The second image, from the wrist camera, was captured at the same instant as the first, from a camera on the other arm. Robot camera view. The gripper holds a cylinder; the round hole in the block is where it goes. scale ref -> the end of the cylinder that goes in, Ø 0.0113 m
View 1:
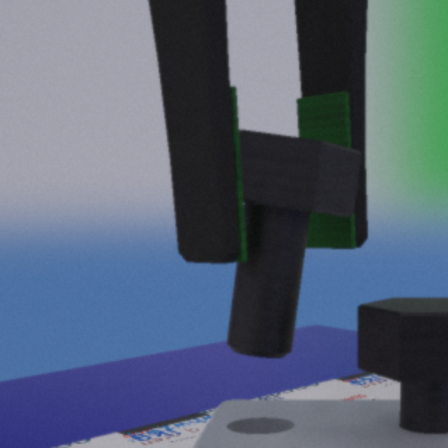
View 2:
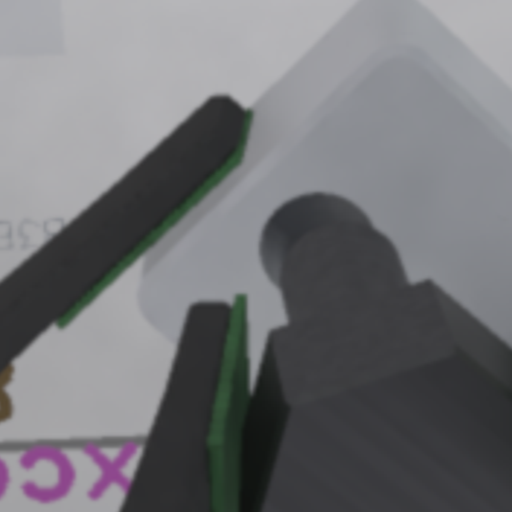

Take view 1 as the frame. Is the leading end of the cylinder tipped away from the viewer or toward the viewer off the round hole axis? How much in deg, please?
1° toward
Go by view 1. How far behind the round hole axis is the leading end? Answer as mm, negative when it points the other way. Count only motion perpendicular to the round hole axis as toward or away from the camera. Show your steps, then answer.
View 1: leading end at (258, 353), round hole at (260, 425)
View 2: leading end at (339, 272), round hole at (318, 248)
Let g be the gap along the axis, d the offset away from view 1's camera, and s the offset to the right in view 1
s ≈ -0.2 mm
In view 1 it looks 12.4 mm out along the axis: 0.97 g + 0.24 d = 12.4
In view 2 it looks 2.3 mm out along the axis: 0.38 g - 0.7 d + 0.6 s = 2.3
Solving: g = 12.0 mm, d = 3.1 mm
Final answer: 3.1
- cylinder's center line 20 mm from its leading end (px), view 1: (273, 238)
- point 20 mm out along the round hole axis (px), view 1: (259, 309)
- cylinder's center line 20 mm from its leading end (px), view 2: (374, 385)
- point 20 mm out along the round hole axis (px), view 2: (321, 336)
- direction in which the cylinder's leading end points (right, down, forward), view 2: [-0.18, -0.32, 0.93]
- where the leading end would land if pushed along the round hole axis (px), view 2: (336, 222)
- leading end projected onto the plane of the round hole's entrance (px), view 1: (259, 421)
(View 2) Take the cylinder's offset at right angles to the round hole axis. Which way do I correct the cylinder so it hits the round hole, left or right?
left
